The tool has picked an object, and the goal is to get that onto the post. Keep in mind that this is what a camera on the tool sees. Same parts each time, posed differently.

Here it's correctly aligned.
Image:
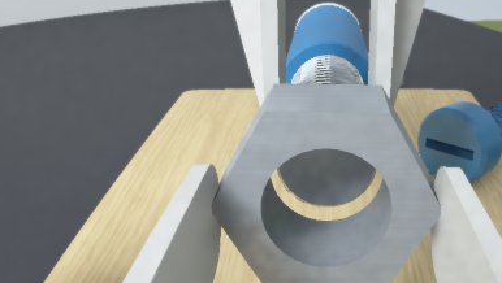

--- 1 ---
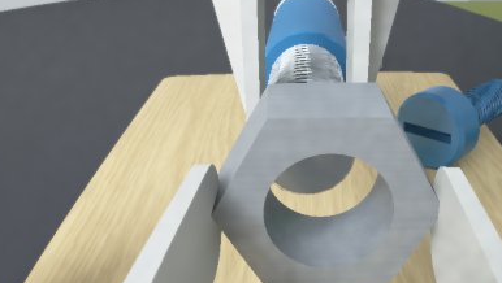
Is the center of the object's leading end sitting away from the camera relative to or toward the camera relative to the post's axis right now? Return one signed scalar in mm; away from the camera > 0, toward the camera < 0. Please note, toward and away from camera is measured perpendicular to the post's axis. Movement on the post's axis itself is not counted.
0
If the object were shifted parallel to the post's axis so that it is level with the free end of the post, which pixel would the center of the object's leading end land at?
(321, 150)
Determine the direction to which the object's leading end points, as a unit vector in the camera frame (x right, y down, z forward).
[-0.07, -0.49, 0.87]

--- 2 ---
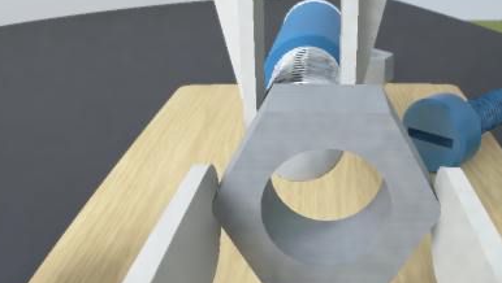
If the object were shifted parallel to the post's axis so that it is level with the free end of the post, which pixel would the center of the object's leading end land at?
(327, 139)
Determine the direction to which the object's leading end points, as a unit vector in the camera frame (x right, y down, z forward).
[0.01, -0.44, 0.90]

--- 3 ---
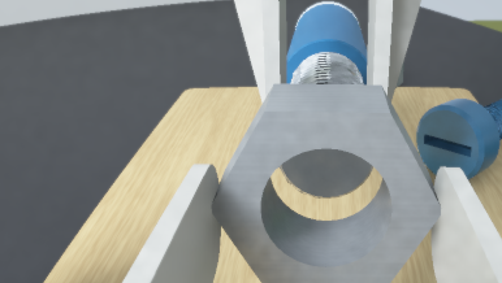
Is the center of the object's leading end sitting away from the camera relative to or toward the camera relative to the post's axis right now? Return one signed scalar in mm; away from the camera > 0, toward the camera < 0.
0
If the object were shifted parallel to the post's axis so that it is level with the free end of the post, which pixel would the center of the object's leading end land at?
(326, 154)
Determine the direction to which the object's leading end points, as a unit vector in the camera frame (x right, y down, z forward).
[0.01, -0.44, 0.90]
